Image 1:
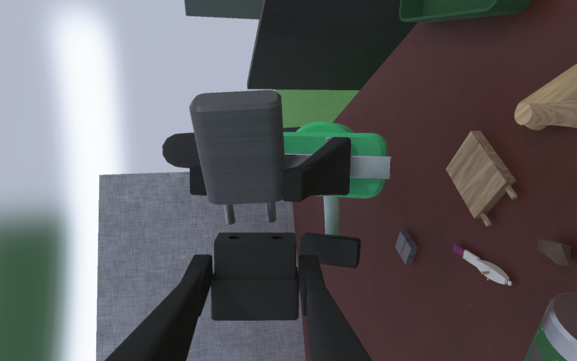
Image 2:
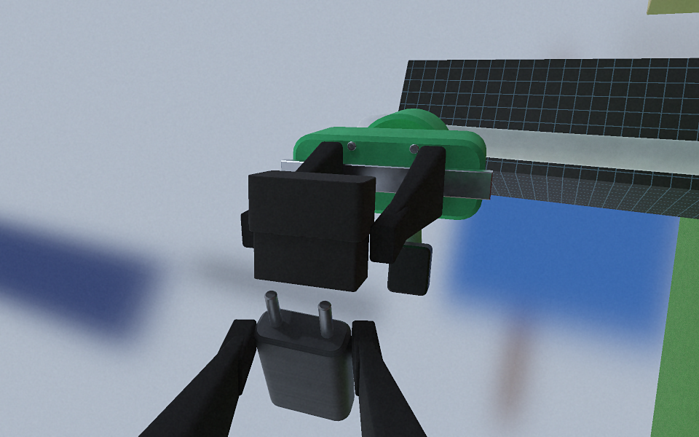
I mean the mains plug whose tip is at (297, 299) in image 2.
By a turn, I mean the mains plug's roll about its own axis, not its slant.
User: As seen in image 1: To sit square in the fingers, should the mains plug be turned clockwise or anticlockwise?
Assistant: clockwise
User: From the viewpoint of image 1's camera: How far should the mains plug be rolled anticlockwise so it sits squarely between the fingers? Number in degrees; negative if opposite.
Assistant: -17
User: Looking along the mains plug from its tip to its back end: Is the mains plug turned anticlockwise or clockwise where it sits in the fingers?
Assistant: clockwise
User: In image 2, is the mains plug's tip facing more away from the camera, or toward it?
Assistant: toward
